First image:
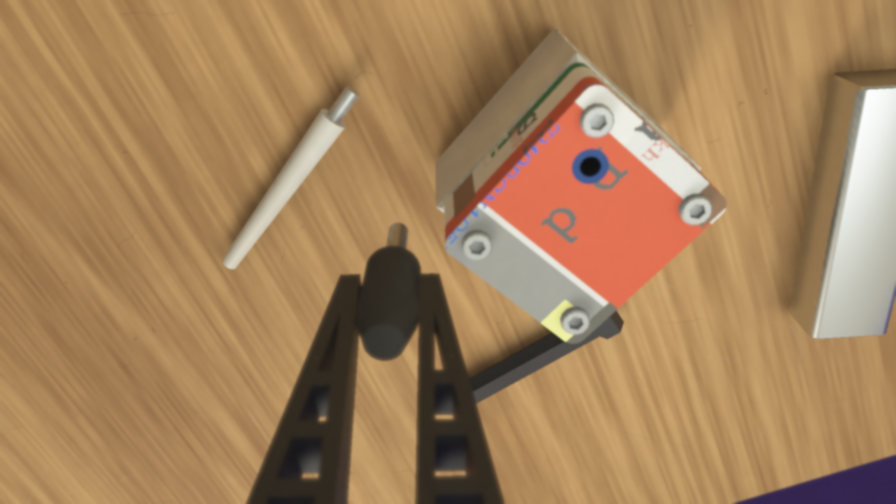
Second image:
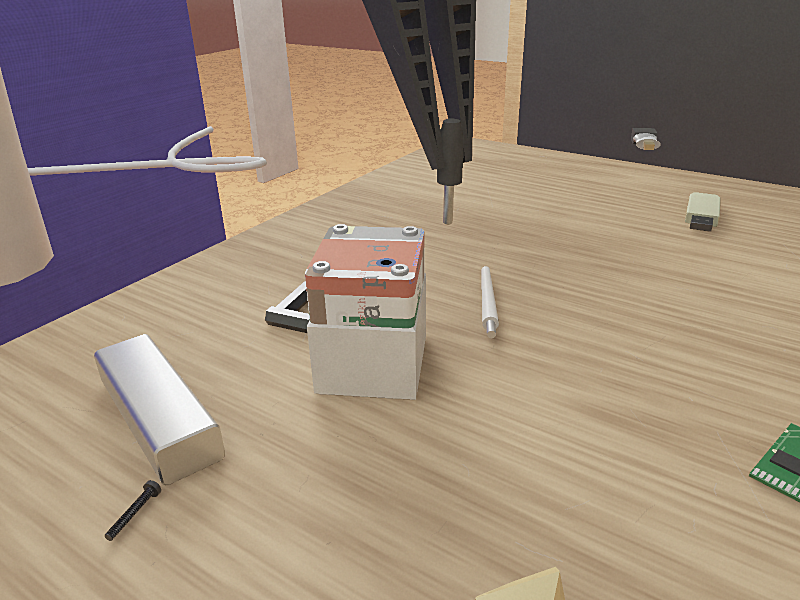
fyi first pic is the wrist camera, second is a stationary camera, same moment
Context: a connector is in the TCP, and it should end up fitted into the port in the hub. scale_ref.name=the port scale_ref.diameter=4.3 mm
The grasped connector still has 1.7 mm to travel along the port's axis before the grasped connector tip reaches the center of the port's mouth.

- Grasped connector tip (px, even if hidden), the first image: [398, 230]
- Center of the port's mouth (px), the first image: [590, 166]
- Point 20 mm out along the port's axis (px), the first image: [612, 206]
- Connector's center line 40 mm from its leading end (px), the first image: [384, 336]
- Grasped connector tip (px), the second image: [447, 223]
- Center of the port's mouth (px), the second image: [386, 262]
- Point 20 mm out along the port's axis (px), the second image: [384, 211]
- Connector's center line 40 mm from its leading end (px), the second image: [451, 125]
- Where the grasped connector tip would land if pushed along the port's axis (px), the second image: [447, 227]
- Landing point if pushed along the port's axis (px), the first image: [398, 227]

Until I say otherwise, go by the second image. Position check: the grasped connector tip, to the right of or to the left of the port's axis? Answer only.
Right

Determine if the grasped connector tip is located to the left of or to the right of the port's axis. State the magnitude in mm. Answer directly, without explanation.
Right, 24.0 mm

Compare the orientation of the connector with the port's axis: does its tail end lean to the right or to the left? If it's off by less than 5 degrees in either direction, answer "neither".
neither

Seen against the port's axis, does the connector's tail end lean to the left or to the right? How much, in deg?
Right, 1 degree

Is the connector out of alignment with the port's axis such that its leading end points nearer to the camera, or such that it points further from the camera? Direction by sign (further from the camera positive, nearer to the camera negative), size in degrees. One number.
1

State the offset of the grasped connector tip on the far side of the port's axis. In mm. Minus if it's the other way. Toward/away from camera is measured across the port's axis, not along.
32.3

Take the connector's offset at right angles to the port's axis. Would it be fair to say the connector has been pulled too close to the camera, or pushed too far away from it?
pushed
